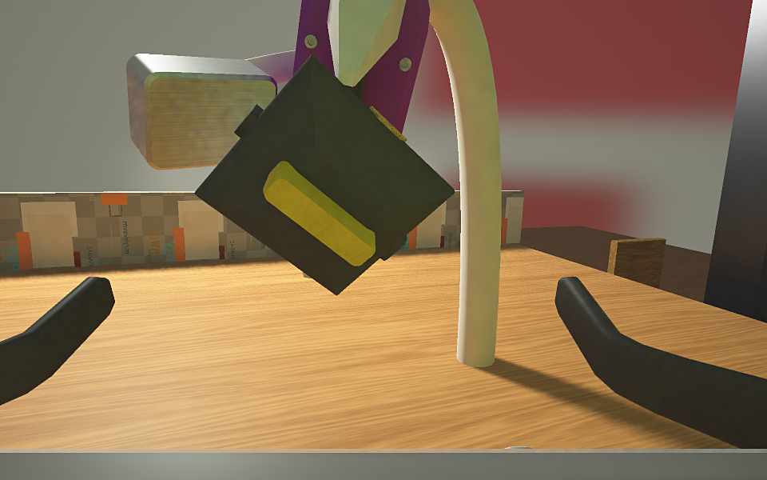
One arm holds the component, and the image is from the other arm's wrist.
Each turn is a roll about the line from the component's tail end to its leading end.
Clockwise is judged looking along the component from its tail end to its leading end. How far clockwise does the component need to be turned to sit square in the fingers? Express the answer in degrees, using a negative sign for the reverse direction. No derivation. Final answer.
32
